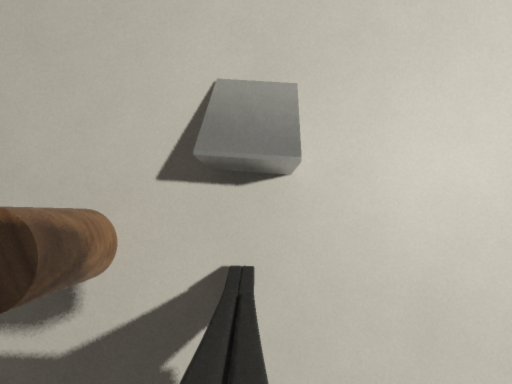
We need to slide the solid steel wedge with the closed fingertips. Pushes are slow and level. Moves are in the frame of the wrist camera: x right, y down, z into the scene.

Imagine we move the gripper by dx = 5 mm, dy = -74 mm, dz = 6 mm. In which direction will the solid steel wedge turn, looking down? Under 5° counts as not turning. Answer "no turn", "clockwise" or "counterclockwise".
no turn
